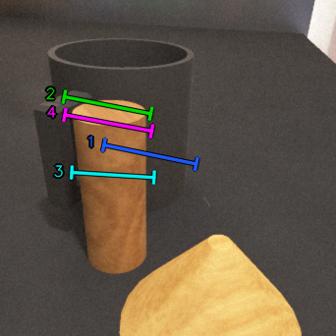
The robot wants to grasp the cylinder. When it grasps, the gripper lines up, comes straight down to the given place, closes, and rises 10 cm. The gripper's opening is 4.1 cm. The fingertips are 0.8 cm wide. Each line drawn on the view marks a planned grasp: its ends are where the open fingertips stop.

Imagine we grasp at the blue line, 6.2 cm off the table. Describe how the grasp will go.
A finger hits the cylinder on the way in.
